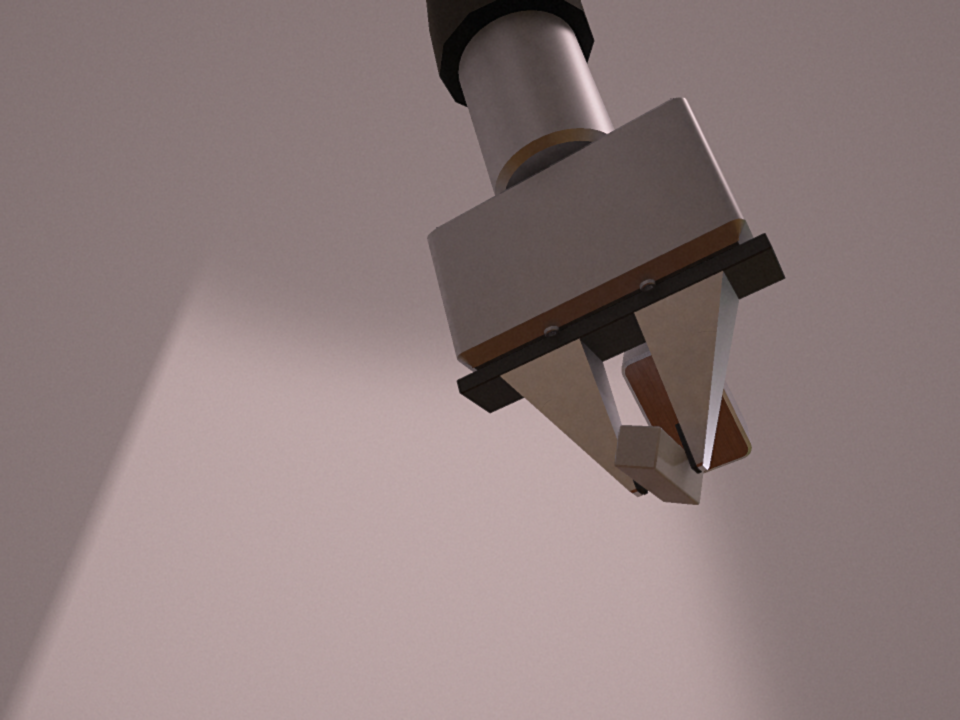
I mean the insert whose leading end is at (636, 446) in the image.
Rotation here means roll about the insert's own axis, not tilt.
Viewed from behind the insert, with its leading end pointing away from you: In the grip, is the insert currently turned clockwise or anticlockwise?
anticlockwise
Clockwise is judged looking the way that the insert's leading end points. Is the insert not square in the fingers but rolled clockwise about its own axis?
no
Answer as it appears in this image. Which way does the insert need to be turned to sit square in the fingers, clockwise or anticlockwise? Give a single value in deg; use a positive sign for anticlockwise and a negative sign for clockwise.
+27
